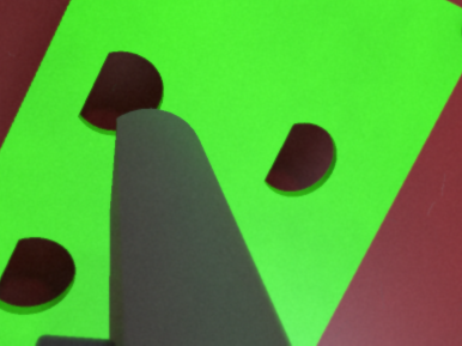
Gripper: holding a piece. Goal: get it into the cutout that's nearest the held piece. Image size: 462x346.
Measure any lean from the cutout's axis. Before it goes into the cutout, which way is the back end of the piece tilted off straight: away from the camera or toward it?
The back end is tilted 8° toward the camera.

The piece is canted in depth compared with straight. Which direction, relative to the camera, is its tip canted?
Away from the camera

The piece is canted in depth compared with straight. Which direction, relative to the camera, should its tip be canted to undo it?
Toward the camera

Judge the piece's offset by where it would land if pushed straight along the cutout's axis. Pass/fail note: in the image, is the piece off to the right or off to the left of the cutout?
Off to the right

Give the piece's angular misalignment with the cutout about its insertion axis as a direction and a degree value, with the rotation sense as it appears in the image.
anticlockwise 20 deg

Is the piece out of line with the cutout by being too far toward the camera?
Yes

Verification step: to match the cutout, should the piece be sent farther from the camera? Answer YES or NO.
YES
